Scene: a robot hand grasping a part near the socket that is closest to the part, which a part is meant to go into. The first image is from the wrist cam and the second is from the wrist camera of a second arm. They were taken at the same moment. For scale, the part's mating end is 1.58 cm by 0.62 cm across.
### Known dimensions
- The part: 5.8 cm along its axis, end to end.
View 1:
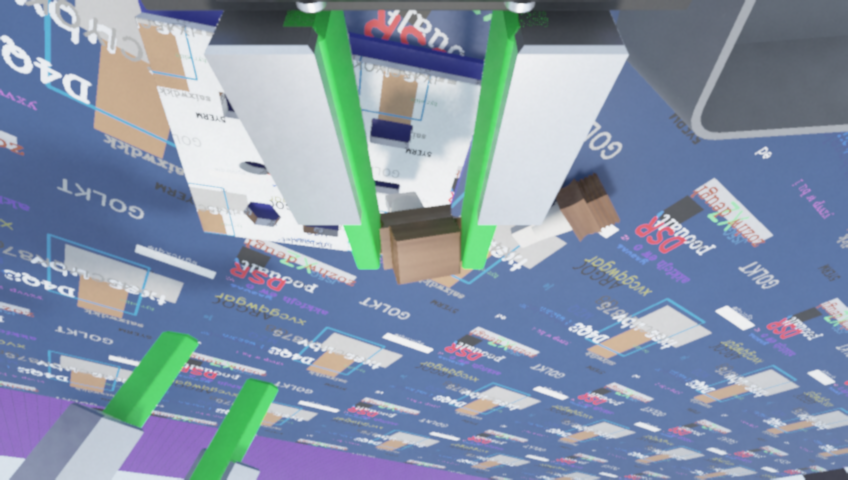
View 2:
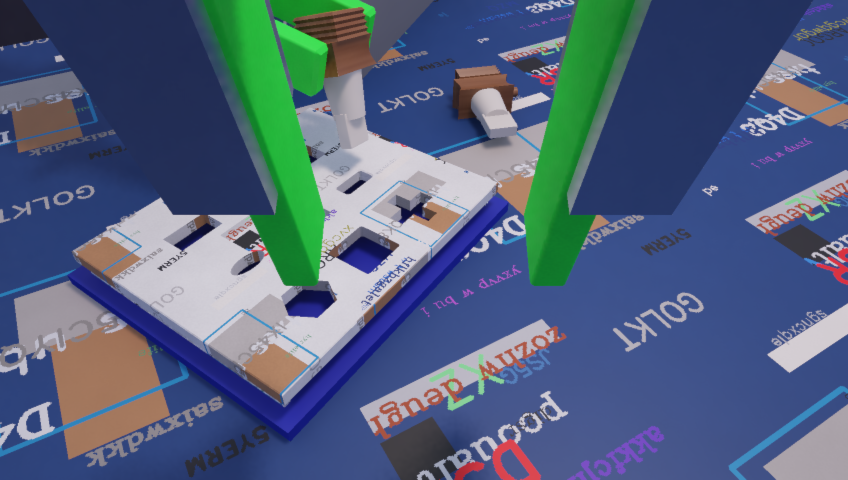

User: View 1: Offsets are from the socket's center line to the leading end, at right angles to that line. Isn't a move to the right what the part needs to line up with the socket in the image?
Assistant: No
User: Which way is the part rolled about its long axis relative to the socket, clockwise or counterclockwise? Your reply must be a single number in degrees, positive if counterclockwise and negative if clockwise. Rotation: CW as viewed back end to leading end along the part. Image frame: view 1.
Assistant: +11
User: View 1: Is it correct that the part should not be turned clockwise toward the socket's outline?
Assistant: No
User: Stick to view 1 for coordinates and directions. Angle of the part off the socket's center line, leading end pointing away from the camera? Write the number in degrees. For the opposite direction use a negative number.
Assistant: +18
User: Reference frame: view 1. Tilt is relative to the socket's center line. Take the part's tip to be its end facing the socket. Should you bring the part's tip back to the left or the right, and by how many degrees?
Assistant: The right, 12°
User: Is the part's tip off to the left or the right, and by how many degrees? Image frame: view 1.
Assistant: The left, 12°
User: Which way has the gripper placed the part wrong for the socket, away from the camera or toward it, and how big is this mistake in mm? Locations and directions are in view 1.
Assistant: Toward the camera, 5 mm.
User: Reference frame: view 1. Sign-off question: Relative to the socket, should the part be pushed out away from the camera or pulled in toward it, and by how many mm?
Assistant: Out away from the camera, 5 mm
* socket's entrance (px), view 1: [382, 187]
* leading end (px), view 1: [400, 198]
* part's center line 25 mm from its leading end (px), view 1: [411, 220]
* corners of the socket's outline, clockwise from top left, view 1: [366, 179], [400, 184], [398, 196], [365, 191]
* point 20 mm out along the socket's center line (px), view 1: [379, 213]
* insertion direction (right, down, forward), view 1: [0.00, -0.72, 0.69]
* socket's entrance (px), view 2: [354, 181]
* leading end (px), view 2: [355, 144]
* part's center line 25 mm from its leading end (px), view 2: [344, 90]
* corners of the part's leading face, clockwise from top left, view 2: [341, 149], [358, 140], [368, 139], [352, 148]
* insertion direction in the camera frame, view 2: [-0.01, 0.74, 0.67]
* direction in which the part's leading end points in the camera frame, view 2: [0.15, 0.91, 0.38]
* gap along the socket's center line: 0.013 m
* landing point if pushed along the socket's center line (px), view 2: [357, 167]
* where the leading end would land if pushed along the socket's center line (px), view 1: [401, 182]
